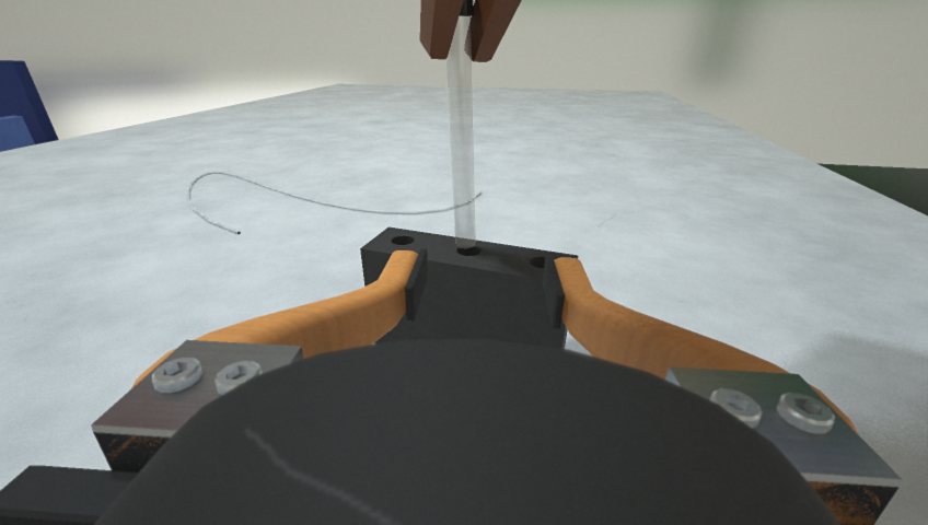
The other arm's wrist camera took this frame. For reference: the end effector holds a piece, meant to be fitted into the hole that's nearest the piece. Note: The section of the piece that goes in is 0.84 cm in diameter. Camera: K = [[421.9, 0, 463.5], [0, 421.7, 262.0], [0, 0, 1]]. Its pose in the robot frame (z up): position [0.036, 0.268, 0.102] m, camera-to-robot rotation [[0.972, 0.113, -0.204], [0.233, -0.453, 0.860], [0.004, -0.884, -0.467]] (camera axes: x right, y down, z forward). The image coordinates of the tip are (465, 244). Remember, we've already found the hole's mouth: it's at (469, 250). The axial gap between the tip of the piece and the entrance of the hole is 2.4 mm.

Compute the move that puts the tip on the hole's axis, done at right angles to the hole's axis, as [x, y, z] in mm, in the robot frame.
[1.5, -0.1, 0.0]

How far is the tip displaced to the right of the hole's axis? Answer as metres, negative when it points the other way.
-0.001

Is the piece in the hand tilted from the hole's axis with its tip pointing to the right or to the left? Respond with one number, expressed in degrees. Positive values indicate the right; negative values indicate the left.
2

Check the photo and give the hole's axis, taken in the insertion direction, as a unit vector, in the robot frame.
[0.00, 0.00, -1.00]

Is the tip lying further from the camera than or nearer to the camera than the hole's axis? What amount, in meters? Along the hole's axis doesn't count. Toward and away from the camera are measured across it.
0.000 m

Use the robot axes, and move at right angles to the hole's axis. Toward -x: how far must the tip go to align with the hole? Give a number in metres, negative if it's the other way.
-0.002

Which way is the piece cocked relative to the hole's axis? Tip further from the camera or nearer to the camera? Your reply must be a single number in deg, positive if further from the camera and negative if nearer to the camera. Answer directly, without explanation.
2

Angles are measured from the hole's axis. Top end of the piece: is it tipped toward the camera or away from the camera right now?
toward
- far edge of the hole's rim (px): (469, 245)
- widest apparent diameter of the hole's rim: 24 px
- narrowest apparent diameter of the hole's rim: 10 px
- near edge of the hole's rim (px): (469, 255)
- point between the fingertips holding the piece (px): (455, 55)
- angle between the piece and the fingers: 27°
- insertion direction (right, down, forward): [0.00, 0.88, 0.47]
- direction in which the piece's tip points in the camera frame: [0.03, 0.87, 0.49]
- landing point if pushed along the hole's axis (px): (465, 249)
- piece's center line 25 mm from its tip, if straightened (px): (466, 185)
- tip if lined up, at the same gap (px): (469, 244)
